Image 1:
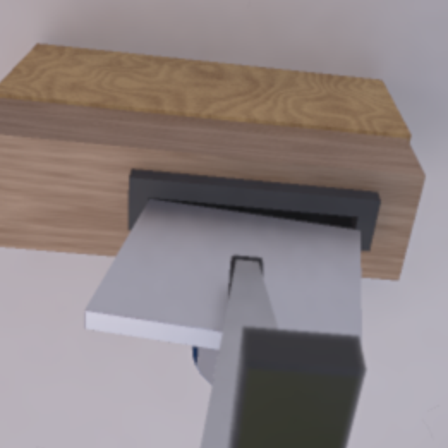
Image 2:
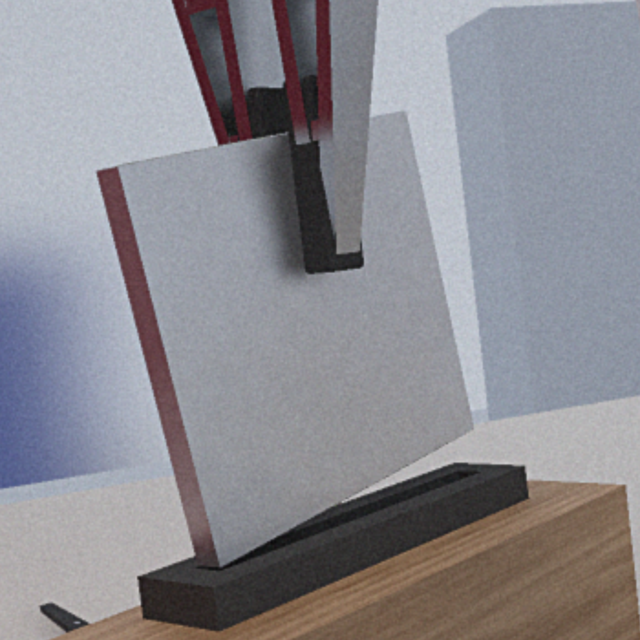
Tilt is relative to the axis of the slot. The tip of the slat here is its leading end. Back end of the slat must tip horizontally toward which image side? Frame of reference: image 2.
Right
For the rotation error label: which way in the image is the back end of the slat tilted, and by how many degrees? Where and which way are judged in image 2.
Left, 6°
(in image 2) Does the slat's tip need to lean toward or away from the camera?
It needs to lean toward the camera.
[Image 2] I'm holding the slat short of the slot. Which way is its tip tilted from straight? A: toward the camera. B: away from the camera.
B
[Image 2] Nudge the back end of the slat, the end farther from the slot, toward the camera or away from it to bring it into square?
Away from it
